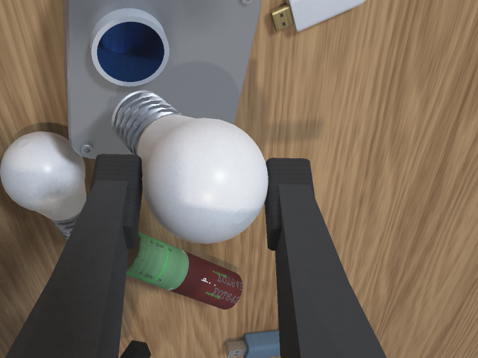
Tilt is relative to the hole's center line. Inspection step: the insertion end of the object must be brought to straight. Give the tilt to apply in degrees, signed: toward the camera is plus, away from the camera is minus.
3°

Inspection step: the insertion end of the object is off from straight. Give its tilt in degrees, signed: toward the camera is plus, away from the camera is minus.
-3°

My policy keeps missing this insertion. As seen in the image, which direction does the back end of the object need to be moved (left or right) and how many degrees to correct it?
Left, 20 degrees

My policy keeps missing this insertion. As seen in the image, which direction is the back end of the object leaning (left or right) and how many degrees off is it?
Right, 20 degrees

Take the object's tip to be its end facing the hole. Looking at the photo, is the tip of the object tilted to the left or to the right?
To the left.

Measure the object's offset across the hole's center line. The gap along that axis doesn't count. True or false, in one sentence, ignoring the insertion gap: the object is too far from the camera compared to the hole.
True, it is too far from the camera.

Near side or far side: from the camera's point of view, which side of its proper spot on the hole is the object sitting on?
Far side
